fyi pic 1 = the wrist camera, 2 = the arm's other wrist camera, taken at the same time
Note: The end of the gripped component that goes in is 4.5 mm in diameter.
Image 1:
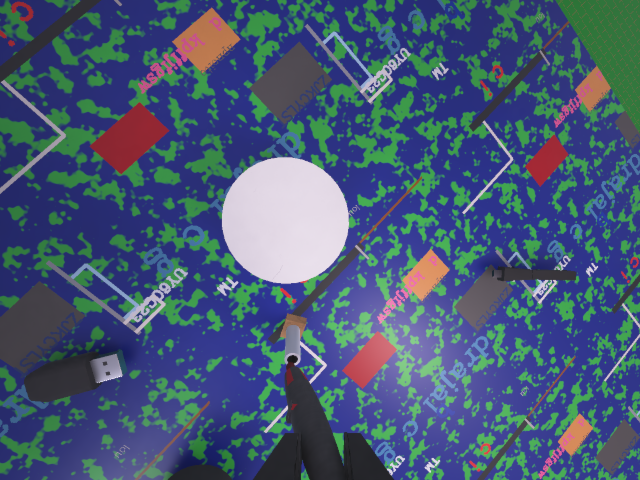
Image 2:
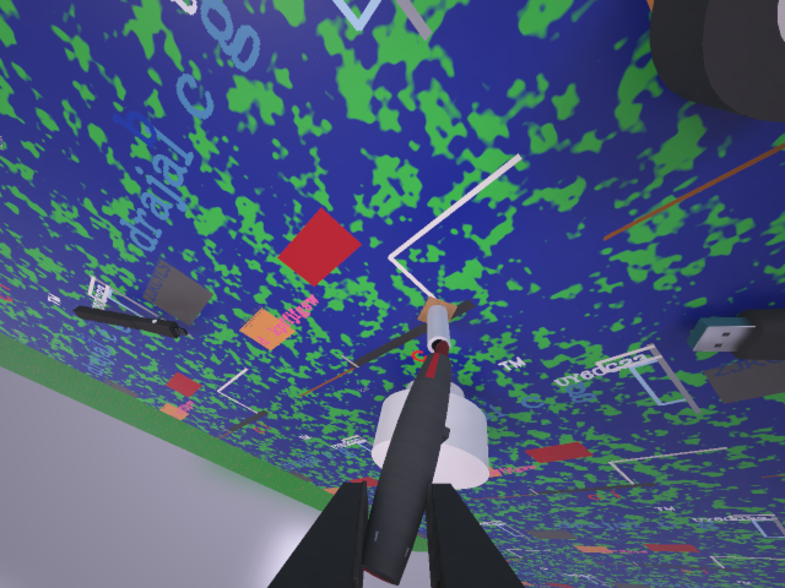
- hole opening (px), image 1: (292, 359)
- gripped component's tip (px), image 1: (289, 364)
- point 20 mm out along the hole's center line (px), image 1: (291, 396)
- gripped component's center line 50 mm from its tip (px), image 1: (323, 461)
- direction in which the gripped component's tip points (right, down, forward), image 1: [-0.32, -0.09, 0.94]
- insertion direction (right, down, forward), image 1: [-0.10, -0.29, 0.95]
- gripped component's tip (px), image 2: (444, 342)
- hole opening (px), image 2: (439, 345)
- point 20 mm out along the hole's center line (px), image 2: (441, 388)
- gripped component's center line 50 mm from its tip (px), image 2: (396, 511)
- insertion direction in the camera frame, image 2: [0.11, -0.45, 0.89]
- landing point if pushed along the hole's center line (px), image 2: (444, 341)
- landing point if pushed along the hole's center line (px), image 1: (289, 362)

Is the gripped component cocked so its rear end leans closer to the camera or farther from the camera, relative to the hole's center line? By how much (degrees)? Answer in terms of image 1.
closer, 12 degrees

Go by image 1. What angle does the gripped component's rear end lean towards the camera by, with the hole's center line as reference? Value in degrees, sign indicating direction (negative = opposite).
12

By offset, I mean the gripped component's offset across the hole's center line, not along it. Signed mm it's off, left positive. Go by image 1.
1.4 mm

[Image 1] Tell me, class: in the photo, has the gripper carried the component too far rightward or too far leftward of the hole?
It has carried it too far leftward.

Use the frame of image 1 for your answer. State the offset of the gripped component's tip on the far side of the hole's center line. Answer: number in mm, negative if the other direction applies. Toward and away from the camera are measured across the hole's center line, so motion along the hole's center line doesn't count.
2.1

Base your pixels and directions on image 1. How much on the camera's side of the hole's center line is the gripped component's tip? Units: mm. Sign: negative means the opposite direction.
-2.1

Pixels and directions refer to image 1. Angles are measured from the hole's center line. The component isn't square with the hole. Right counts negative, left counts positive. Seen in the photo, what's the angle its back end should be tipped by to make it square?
13°

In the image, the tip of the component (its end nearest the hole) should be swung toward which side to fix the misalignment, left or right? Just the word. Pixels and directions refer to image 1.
right

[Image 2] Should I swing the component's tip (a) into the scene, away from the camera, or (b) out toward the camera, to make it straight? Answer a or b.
a

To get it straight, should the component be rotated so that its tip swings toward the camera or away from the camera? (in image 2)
Away from the camera
